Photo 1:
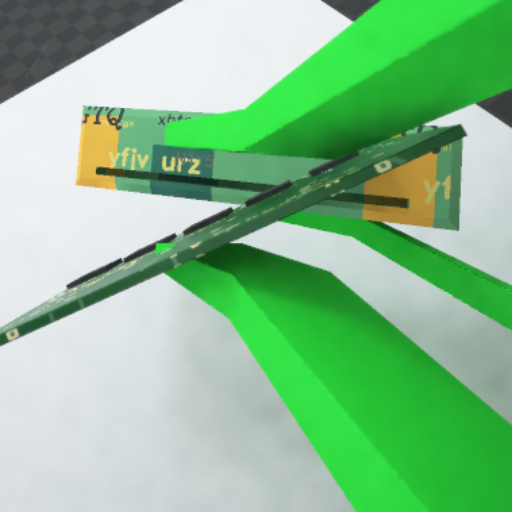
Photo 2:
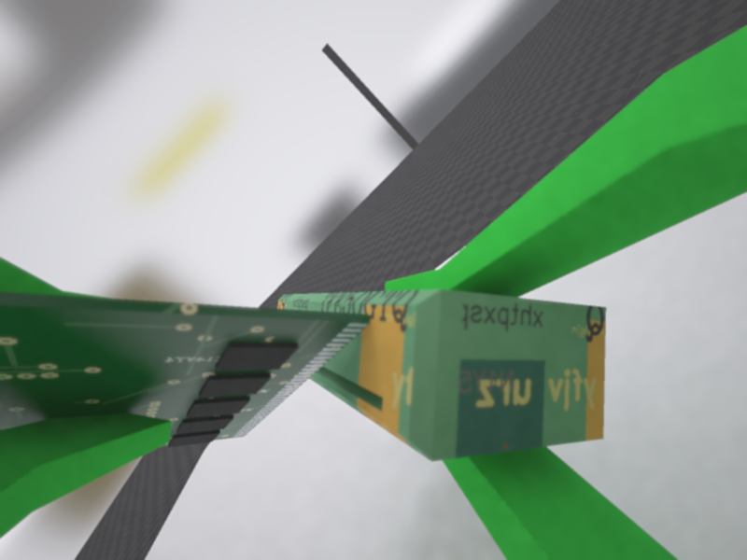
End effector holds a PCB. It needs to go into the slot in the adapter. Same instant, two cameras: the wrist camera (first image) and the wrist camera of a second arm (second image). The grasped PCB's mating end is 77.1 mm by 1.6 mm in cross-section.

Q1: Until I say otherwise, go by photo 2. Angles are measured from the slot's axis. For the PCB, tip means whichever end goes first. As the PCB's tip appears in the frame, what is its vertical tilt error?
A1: Tip tilted up
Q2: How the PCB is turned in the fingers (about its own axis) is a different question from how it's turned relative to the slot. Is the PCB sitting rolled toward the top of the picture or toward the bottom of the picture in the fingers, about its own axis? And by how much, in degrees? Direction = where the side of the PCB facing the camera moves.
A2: Up, 31°
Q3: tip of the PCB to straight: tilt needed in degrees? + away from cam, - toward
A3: -7°
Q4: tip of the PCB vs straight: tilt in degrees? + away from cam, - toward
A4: +7°
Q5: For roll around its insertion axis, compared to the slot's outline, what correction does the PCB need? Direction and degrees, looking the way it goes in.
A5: Clockwise 31°
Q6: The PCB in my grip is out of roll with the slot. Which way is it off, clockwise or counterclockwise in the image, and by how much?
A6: Counterclockwise, by 31°.
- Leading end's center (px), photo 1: (229, 214)
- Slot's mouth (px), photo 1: (235, 185)
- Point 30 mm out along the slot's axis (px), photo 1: (202, 189)
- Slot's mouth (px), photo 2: (309, 364)
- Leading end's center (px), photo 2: (289, 392)
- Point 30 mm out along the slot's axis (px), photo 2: (172, 364)
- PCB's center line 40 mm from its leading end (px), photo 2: (78, 406)
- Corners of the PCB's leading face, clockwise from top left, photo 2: (246, 429), (365, 318), (367, 327), (246, 435)
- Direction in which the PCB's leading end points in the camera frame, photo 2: [0.83, 0.10, 0.55]
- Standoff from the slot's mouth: 4.5 mm
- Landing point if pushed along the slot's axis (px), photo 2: (307, 392)
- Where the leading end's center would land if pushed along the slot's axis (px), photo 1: (234, 212)
